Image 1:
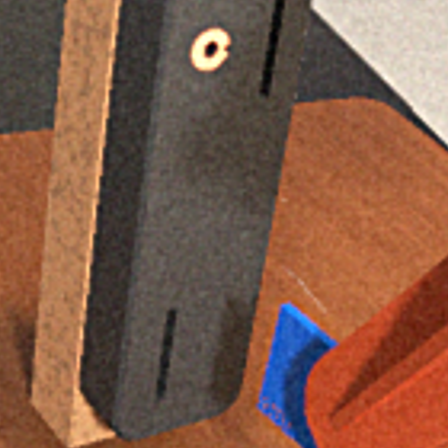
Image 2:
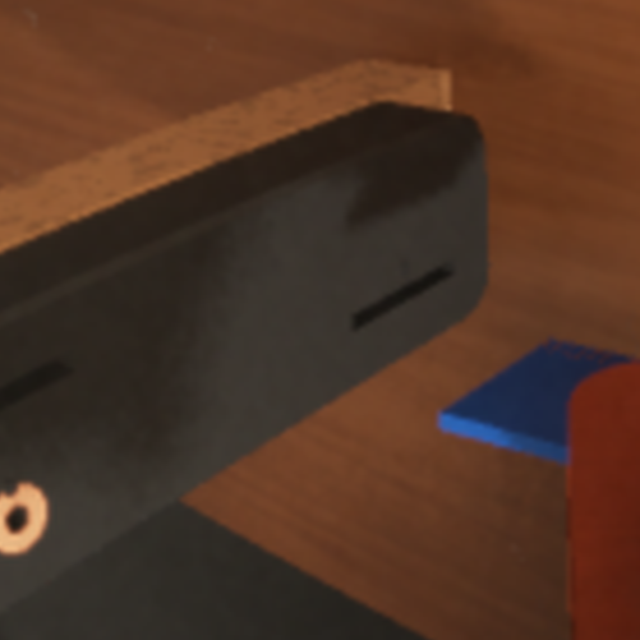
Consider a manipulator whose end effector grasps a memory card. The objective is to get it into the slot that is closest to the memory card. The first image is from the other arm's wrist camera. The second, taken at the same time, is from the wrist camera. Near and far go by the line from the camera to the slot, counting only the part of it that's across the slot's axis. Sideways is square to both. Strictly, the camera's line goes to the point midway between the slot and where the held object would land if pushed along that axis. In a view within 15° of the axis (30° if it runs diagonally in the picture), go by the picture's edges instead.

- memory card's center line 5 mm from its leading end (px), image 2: (531, 389)
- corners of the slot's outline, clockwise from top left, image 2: (350, 316), (454, 258), (454, 273), (352, 332)
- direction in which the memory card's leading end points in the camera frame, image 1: [-0.57, -0.50, 0.65]
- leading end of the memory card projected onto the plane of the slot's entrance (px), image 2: (314, 324)
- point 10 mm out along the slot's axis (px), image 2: (460, 308)
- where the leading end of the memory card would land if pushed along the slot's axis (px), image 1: (188, 276)
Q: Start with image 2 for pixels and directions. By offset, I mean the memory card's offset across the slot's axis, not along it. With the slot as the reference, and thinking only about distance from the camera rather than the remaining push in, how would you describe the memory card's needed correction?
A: Further from the camera
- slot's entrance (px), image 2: (405, 293)
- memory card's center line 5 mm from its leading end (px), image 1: (288, 369)
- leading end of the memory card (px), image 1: (272, 355)
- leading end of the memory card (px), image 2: (496, 380)
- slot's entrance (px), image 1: (165, 356)
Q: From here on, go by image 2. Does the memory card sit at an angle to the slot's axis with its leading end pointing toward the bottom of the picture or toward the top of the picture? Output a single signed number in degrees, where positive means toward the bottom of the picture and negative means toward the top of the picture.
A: 3
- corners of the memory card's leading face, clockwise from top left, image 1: (280, 304), (288, 302), (265, 403), (256, 406)
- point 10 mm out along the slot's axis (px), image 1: (190, 382)
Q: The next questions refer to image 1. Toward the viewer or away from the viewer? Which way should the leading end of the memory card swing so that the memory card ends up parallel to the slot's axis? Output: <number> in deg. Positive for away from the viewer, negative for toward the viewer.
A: 2
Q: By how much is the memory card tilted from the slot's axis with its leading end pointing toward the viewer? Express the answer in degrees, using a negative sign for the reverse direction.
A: 2
